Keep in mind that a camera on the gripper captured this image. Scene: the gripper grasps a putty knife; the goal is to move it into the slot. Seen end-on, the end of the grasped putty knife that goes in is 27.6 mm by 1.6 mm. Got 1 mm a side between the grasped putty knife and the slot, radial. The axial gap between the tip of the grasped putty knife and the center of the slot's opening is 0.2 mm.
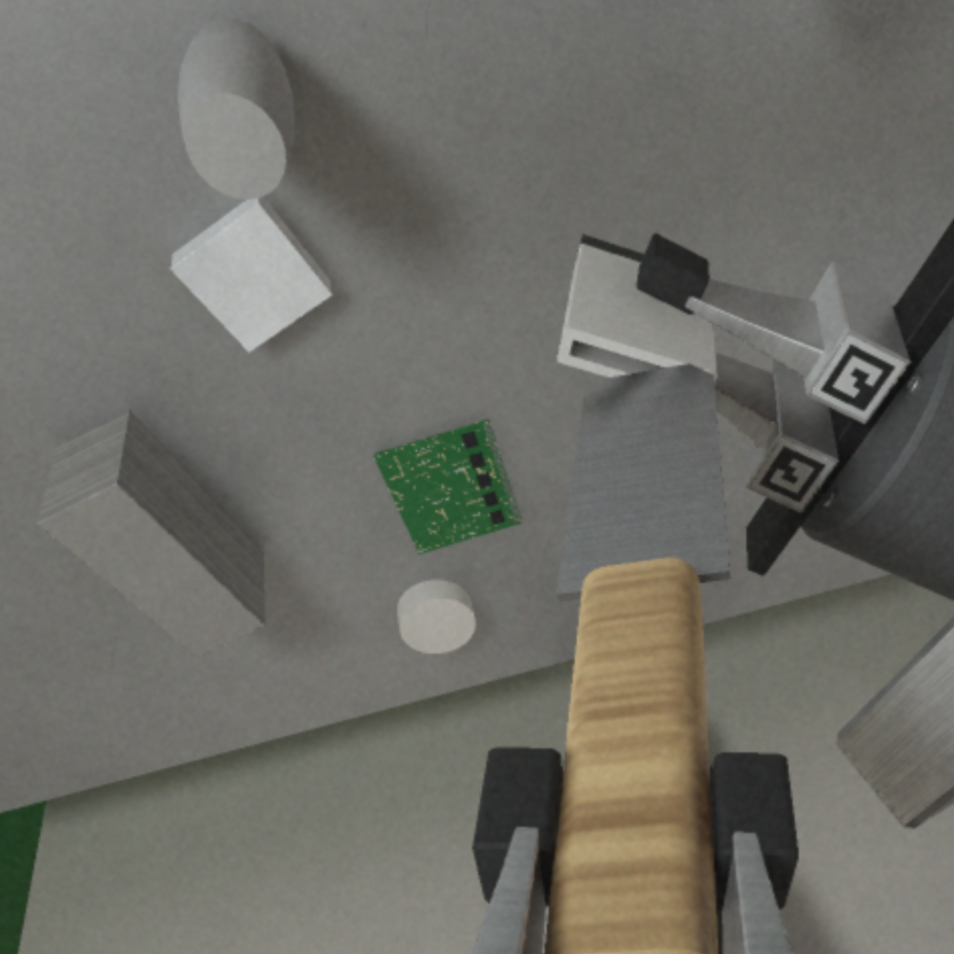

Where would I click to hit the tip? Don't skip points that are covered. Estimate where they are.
(648, 372)
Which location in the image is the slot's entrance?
(637, 367)
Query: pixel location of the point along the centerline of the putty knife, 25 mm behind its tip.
(647, 430)
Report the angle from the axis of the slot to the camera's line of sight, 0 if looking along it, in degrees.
26.3
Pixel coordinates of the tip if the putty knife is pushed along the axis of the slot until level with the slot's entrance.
(648, 371)
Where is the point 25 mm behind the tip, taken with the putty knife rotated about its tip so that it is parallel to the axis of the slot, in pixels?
(646, 433)
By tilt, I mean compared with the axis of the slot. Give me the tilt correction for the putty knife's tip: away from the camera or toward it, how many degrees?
Toward the camera, 1.5°
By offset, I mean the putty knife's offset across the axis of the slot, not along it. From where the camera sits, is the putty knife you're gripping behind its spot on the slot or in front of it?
Behind
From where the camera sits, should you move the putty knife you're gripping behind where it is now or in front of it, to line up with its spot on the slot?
In front
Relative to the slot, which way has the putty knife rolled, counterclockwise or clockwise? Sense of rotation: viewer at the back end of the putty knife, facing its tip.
counterclockwise
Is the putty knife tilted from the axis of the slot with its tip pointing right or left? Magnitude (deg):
0.2 degrees left
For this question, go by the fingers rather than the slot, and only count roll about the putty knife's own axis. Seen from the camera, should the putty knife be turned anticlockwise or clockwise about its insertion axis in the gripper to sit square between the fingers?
Clockwise
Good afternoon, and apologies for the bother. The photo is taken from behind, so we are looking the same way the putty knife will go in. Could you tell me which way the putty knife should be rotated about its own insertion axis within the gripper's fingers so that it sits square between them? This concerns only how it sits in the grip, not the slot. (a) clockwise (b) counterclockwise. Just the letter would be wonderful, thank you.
a
